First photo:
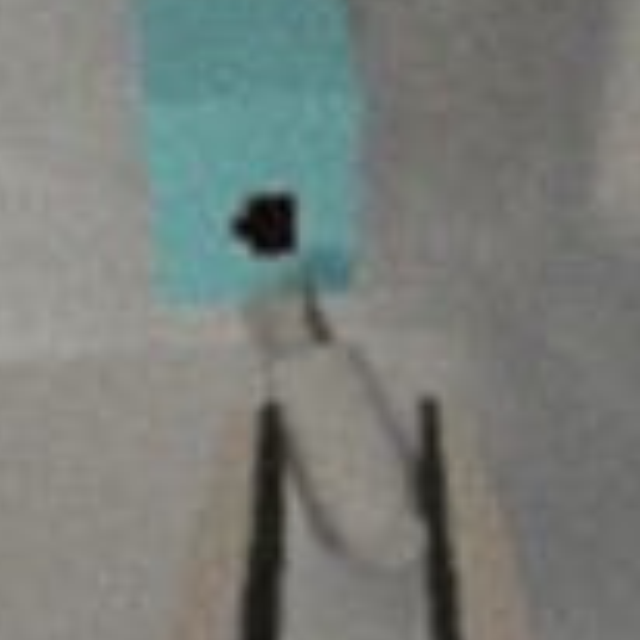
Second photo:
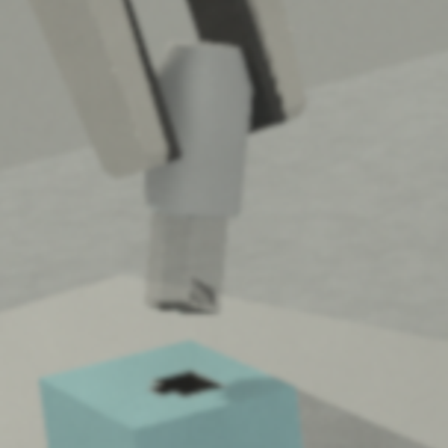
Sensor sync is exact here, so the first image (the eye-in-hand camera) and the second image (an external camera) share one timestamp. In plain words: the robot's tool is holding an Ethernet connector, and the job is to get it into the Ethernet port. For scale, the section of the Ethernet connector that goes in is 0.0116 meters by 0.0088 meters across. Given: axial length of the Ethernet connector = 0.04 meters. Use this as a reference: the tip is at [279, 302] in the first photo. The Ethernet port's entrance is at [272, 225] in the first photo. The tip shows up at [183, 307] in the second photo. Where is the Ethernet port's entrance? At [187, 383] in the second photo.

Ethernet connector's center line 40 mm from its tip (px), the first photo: [385, 544]
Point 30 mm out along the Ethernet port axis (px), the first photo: [291, 392]
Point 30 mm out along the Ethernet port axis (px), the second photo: [164, 196]
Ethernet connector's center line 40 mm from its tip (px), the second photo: [204, 47]
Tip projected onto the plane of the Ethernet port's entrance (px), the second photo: [192, 386]
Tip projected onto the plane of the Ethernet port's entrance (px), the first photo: [272, 236]
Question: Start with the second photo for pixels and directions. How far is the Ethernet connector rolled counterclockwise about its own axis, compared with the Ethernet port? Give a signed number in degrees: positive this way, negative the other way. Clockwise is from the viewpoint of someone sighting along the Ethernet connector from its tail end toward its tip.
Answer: 3
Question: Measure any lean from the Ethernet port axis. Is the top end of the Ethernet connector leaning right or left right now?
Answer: Right
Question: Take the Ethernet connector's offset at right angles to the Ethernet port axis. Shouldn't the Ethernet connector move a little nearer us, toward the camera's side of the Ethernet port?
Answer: No
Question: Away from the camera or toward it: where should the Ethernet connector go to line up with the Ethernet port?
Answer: Away from it
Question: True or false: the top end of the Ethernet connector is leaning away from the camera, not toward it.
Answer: True
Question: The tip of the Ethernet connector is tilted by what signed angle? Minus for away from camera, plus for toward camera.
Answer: +5°
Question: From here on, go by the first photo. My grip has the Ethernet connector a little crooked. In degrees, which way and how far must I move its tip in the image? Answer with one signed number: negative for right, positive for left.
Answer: -13°
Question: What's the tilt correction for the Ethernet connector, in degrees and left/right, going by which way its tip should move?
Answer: 13° right
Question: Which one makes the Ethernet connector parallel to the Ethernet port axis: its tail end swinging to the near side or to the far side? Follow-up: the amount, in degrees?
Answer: Near side, 1 deg
